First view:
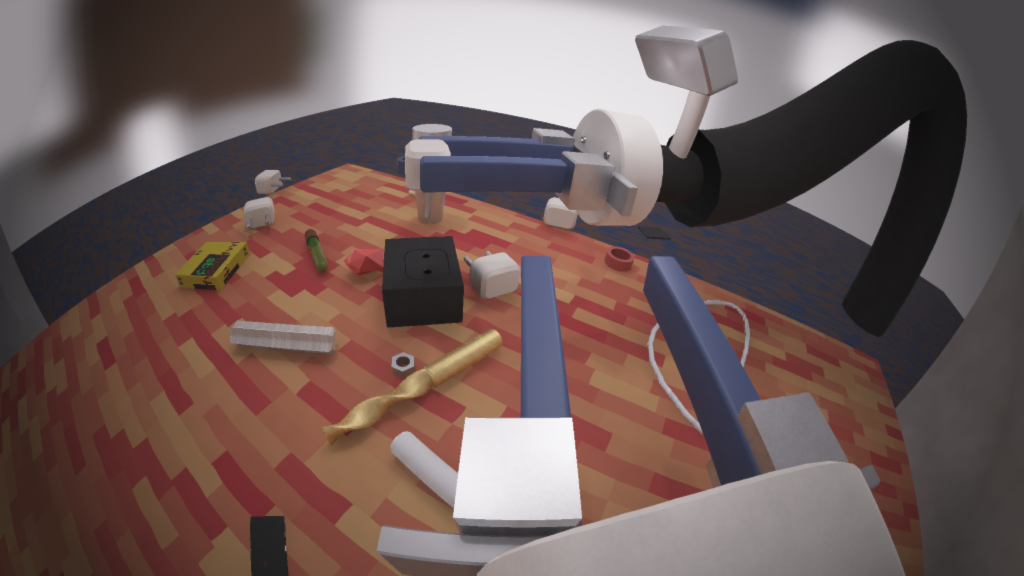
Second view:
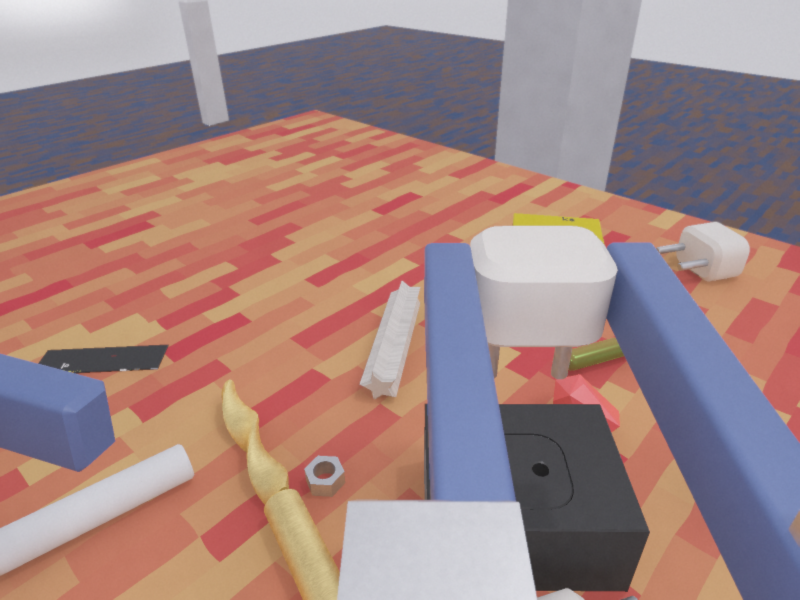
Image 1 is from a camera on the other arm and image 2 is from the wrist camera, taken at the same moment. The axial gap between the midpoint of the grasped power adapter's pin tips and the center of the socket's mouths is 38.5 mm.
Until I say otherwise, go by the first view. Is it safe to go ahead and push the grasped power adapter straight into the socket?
Yes. It's lined up and straight, so guide it straight in.
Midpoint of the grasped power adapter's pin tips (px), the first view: (426, 210)
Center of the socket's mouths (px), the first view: (426, 263)
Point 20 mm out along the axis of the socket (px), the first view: (426, 236)
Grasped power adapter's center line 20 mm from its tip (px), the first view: (426, 179)
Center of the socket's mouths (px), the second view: (510, 468)
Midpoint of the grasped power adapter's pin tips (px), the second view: (523, 375)
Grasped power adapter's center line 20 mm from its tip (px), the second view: (532, 316)
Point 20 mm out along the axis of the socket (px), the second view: (516, 423)
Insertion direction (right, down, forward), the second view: [0.01, 0.84, 0.55]
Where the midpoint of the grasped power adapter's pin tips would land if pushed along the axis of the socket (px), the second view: (510, 469)
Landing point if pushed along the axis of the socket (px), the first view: (426, 263)
